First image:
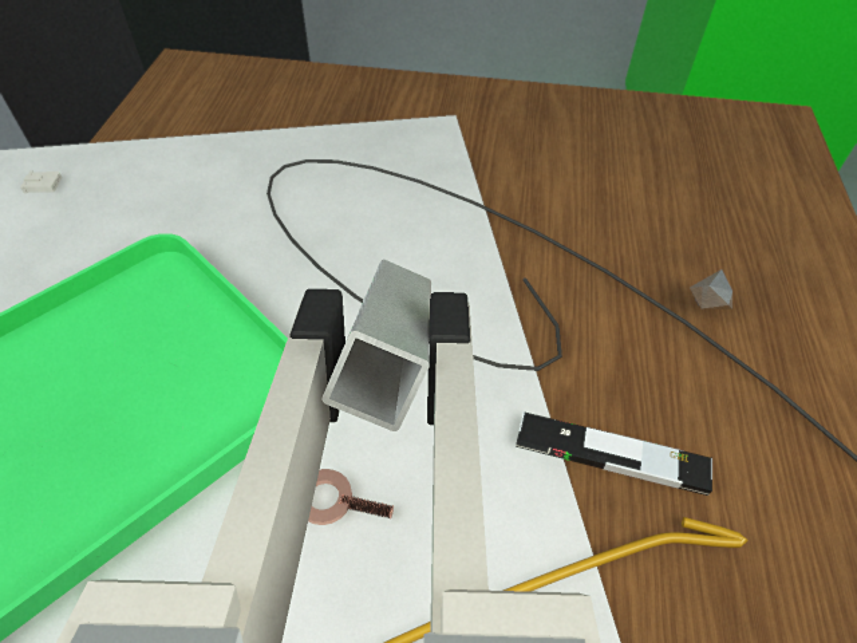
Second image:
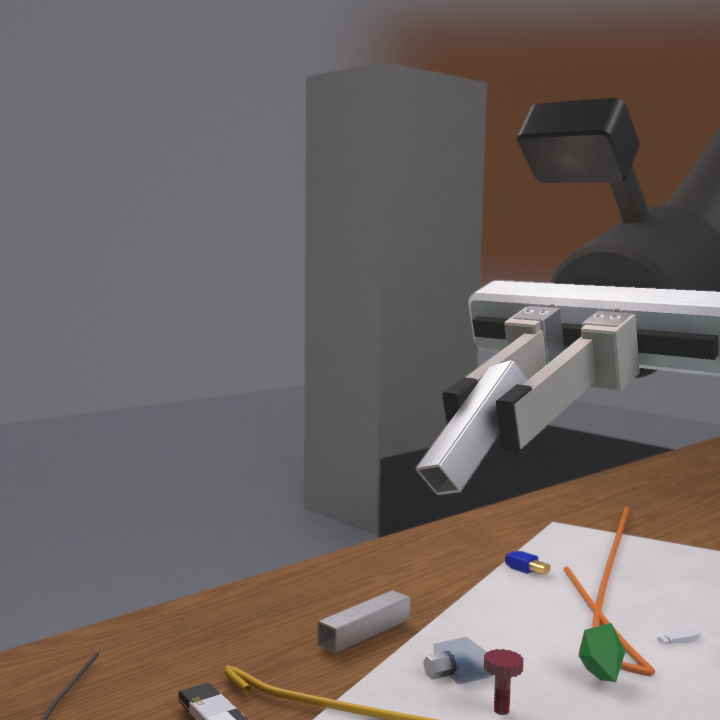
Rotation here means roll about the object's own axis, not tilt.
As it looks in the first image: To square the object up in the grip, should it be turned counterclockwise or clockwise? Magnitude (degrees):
Counterclockwise, 22.7°

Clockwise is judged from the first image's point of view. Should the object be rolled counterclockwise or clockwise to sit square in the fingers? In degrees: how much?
Counterclockwise, 22.7°

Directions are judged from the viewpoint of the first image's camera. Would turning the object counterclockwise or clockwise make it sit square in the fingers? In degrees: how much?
Counterclockwise, 22.7°

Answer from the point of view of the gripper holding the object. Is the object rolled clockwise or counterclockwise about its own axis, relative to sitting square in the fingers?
Clockwise
